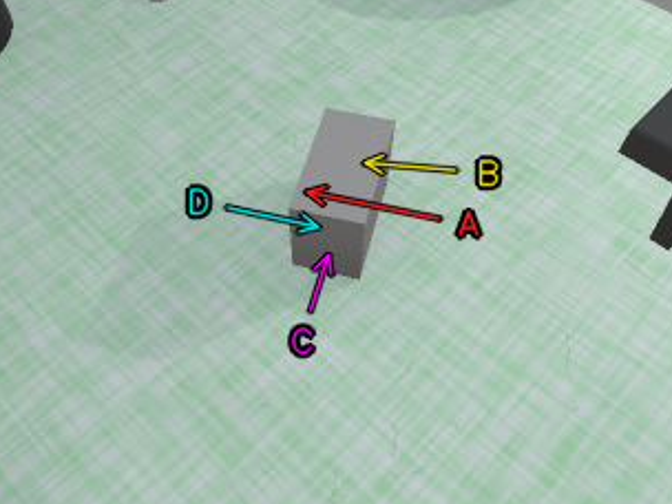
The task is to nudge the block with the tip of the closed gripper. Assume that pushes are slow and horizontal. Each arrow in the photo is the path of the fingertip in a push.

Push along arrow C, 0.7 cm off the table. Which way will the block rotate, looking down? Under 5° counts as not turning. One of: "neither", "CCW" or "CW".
neither
